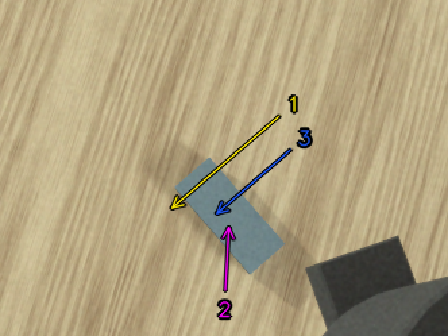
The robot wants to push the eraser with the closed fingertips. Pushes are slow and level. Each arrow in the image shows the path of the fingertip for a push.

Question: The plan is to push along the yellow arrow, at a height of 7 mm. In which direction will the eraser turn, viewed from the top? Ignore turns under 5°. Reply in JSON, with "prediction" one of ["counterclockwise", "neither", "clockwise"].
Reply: {"prediction": "counterclockwise"}
